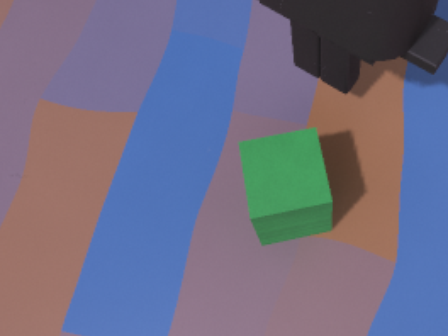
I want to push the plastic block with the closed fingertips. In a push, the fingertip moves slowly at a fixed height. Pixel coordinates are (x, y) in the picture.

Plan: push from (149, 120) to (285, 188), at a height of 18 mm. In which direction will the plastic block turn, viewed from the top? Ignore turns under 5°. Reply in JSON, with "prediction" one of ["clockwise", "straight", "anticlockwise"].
{"prediction": "clockwise"}
